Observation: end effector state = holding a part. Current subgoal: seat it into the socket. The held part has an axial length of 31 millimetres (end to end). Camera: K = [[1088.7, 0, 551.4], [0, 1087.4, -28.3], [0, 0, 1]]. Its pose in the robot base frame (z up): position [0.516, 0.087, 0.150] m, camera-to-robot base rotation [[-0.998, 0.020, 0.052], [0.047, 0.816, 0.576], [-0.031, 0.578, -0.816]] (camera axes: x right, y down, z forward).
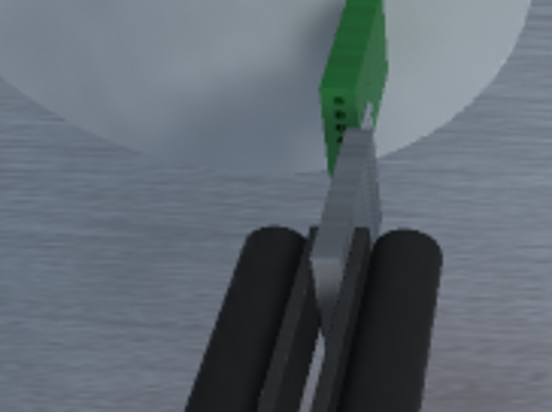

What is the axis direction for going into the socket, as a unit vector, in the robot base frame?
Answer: [0.00, 0.00, -1.00]

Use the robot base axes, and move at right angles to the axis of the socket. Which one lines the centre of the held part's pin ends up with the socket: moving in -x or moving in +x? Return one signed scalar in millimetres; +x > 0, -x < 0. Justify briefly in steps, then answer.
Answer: Move right ≈ -4.4 mm, along [-0.95, 0.32, 0.00]
Move away from the camera ≈ 0.9 mm, along [0.32, 0.95, 0.00]
x: -4.4 × -0.95 + 0.9 × 0.32 = 4.5 mm
Answer: 4.5

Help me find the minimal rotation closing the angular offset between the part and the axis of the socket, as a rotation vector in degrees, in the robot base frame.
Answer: [-4, 1, 0]

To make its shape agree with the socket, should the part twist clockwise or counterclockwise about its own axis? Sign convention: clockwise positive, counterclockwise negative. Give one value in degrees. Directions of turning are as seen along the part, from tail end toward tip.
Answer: 2

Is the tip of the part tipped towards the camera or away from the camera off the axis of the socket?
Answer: Away

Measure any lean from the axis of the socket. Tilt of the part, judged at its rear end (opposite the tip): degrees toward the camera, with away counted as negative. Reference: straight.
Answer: 5°
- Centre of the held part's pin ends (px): [372, 140]
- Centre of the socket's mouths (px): [341, 134]
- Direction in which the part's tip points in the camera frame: [0.01, -0.51, 0.86]

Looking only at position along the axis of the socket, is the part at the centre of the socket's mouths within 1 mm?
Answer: Yes
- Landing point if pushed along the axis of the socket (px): [373, 137]
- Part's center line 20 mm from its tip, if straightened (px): [346, 251]
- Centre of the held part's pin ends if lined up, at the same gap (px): [340, 138]
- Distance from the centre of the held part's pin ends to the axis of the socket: 4.5 mm
